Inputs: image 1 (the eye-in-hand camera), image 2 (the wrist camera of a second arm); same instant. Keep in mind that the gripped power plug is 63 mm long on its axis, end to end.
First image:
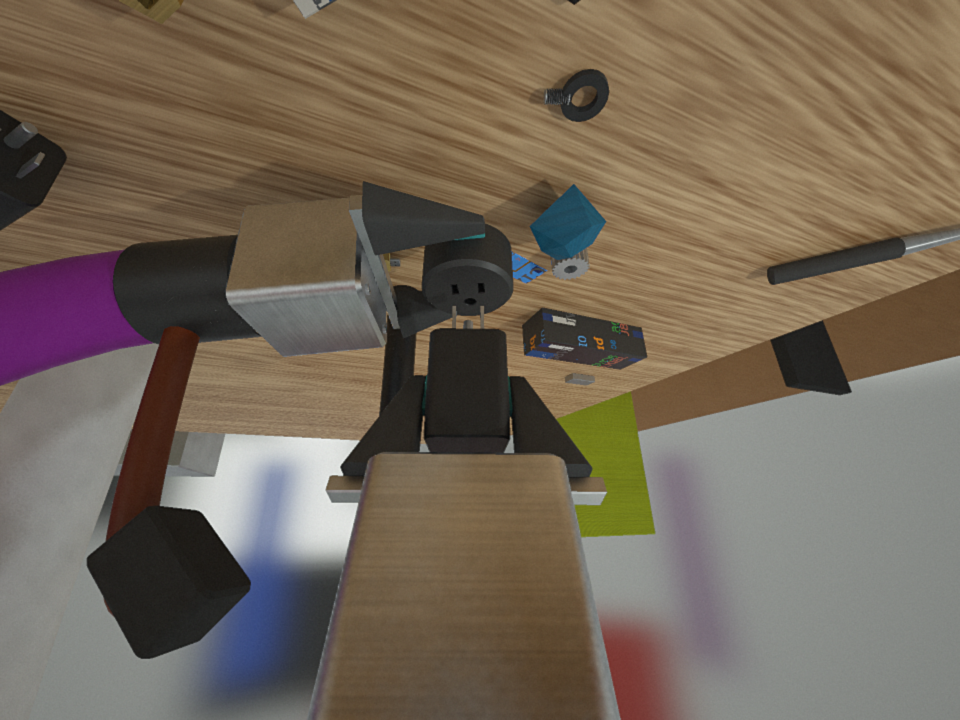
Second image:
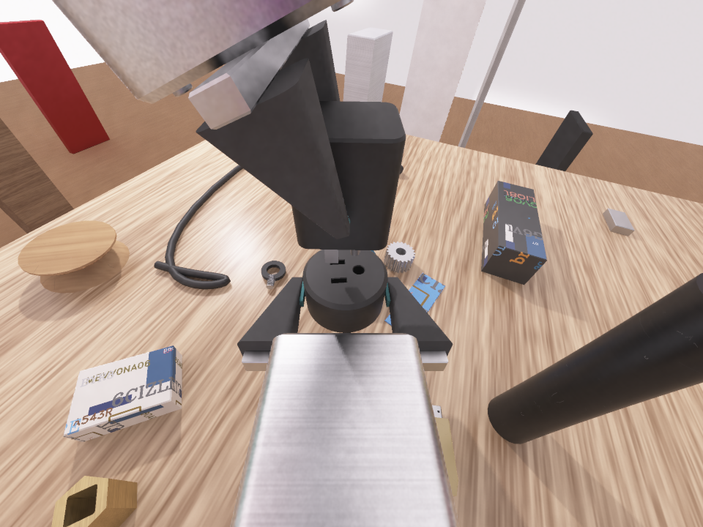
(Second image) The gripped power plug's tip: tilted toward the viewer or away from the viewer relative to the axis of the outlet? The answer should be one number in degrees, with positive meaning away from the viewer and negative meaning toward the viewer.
0

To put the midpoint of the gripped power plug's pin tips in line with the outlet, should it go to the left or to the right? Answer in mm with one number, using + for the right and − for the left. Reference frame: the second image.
2.7

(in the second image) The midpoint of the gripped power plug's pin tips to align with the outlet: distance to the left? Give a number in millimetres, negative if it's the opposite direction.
-2.7

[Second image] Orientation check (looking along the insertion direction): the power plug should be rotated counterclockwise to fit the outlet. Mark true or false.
True

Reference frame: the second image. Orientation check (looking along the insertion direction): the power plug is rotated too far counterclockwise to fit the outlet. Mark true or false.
False
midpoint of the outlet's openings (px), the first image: [469, 295]
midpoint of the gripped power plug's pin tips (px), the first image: [468, 315]
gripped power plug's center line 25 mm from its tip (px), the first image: [467, 362]
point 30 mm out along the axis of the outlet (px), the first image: [468, 348]
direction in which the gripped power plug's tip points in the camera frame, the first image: [0.01, -0.90, 0.44]
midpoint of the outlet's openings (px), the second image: [347, 270]
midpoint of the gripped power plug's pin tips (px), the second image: [342, 253]
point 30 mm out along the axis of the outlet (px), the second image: [349, 227]
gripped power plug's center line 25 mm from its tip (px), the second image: [343, 212]
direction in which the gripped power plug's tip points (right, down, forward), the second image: [-0.01, 0.67, 0.74]
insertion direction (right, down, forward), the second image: [-0.01, 0.67, 0.74]
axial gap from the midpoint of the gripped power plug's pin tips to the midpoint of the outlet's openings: 13.5 mm
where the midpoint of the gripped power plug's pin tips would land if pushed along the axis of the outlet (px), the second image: [342, 270]
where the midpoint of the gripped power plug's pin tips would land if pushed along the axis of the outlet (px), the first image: [468, 291]
